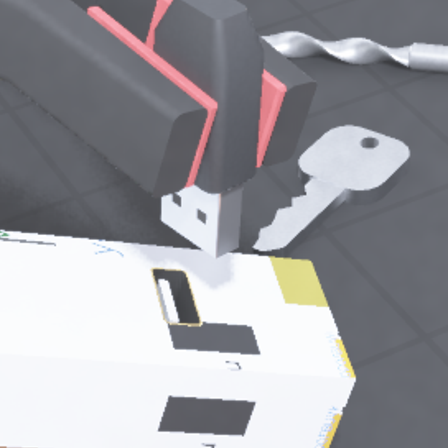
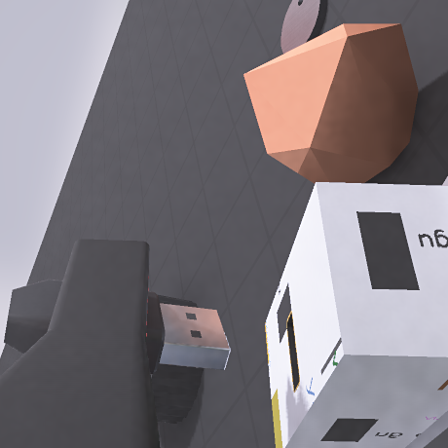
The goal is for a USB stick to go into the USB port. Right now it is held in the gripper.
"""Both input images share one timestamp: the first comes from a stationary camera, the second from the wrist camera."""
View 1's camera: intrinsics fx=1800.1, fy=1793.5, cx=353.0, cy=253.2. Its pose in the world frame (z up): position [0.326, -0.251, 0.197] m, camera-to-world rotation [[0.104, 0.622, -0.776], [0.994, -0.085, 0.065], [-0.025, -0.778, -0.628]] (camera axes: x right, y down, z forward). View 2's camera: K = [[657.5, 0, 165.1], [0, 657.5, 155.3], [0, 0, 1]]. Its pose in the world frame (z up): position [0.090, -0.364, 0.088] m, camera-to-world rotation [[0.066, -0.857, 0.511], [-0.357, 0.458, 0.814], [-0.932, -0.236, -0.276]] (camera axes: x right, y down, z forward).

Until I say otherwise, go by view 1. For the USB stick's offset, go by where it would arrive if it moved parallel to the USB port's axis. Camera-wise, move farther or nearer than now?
Farther
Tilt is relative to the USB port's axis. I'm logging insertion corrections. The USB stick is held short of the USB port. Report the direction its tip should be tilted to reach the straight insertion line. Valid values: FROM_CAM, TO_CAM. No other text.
TO_CAM
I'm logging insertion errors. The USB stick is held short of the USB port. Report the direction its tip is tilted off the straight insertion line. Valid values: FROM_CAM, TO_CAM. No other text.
FROM_CAM
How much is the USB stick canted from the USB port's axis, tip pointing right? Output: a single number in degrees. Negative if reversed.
12
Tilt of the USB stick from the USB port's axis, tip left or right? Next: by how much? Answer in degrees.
Right, 12 degrees
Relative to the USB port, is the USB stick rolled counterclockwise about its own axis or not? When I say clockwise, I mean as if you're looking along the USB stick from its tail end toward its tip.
Yes
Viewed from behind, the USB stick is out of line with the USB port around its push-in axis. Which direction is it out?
Counterclockwise
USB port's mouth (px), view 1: [175, 296]
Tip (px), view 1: [199, 234]
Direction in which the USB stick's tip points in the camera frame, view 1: [-0.09, 0.80, 0.60]
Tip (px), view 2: [221, 338]
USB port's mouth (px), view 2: [293, 350]
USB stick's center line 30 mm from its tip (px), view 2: [54, 320]
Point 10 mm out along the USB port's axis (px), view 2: [237, 349]
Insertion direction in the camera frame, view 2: [1.00, 0.03, 0.02]
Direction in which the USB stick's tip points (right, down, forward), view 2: [0.97, 0.16, 0.19]
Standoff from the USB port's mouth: 12.8 mm
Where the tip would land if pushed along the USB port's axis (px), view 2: [292, 340]
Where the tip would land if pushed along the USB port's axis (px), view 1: [177, 304]
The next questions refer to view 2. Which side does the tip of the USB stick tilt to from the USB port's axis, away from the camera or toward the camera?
Away
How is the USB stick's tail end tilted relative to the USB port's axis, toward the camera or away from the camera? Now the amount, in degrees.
Toward, 12 degrees
